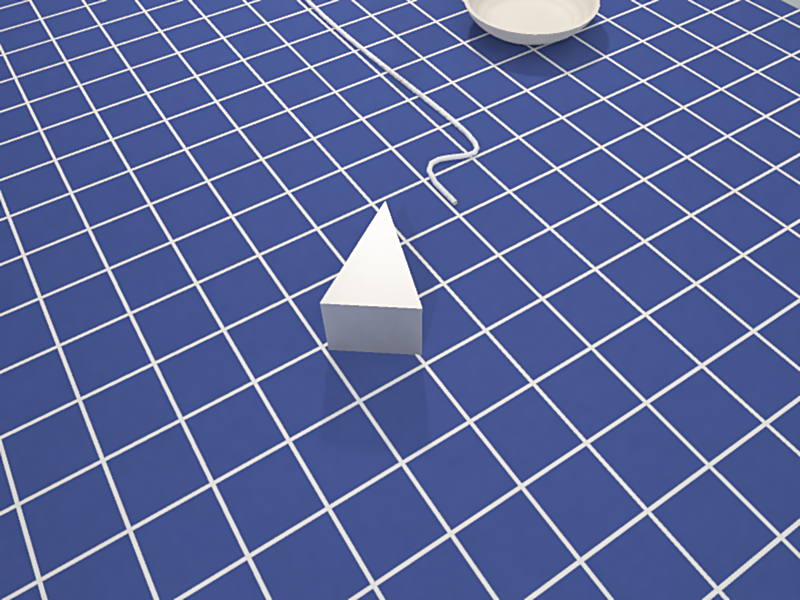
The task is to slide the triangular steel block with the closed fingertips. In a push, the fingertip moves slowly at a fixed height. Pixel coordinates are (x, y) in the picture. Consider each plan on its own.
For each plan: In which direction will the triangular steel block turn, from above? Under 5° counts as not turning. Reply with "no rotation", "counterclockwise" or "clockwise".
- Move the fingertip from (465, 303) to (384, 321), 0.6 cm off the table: clockwise
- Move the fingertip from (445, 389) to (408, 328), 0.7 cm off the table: counterclockwise
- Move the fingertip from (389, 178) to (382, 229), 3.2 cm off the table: no rotation
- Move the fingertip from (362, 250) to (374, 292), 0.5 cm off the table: clockwise
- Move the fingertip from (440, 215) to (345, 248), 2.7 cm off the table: counterclockwise
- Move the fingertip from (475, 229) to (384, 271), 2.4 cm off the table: counterclockwise
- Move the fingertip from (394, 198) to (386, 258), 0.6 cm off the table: no rotation
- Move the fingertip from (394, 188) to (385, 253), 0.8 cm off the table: no rotation
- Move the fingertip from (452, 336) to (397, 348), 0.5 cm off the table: clockwise
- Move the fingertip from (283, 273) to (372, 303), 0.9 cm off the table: no rotation
